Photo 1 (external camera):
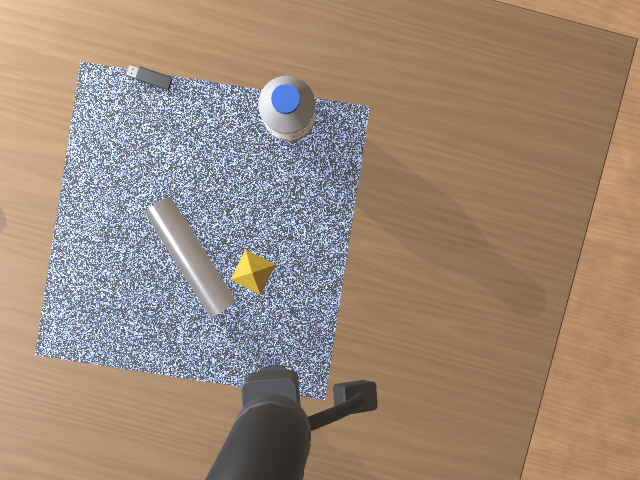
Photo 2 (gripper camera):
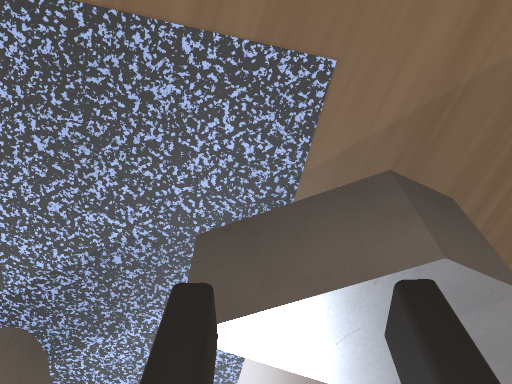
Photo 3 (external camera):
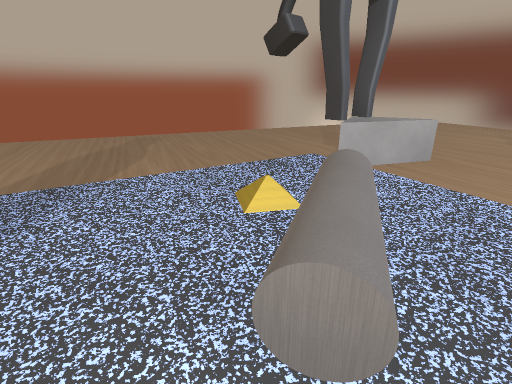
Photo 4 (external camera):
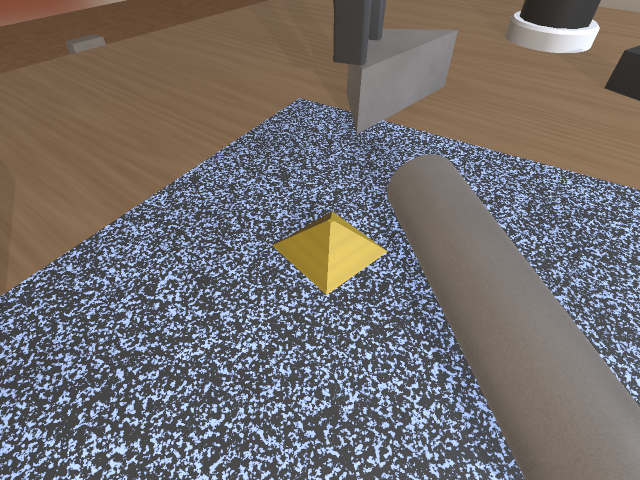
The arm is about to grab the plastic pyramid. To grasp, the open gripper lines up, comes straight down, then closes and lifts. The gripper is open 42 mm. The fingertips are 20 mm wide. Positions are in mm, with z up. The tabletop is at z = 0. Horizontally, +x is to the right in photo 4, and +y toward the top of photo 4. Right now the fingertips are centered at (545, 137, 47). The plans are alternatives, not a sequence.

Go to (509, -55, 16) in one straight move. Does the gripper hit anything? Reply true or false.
true

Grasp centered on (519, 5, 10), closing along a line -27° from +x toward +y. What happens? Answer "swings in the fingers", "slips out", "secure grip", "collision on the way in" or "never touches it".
collision on the way in

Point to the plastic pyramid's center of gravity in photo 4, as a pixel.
(329, 241)

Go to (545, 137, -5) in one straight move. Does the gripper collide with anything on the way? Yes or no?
Yes

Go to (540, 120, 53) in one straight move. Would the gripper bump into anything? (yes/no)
no

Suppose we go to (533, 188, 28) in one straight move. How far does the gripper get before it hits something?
About 6 mm
